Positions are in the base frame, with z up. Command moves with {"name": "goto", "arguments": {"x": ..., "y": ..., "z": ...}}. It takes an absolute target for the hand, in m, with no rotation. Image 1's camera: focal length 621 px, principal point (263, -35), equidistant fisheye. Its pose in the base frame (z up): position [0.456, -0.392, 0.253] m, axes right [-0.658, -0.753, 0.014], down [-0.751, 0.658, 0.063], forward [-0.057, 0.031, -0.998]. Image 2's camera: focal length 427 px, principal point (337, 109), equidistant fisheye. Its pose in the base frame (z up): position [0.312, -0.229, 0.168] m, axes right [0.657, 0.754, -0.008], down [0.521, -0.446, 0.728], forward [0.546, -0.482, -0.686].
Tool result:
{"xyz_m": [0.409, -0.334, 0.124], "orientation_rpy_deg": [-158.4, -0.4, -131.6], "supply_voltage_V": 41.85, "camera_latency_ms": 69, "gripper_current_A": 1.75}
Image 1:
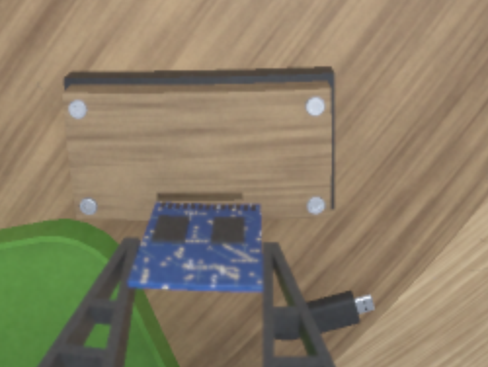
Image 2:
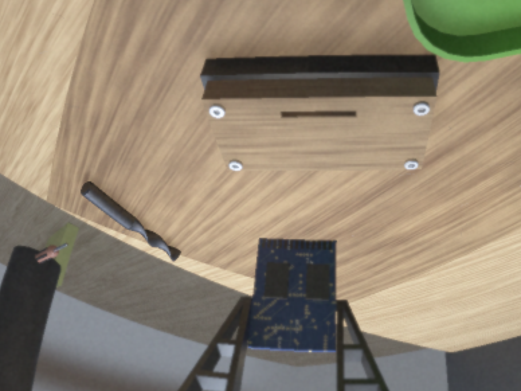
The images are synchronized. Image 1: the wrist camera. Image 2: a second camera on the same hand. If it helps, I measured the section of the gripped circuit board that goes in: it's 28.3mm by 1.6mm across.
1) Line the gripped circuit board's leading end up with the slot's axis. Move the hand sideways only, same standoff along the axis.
{"name": "goto", "arguments": {"x": 0.400, "y": -0.317, "z": 0.124}}
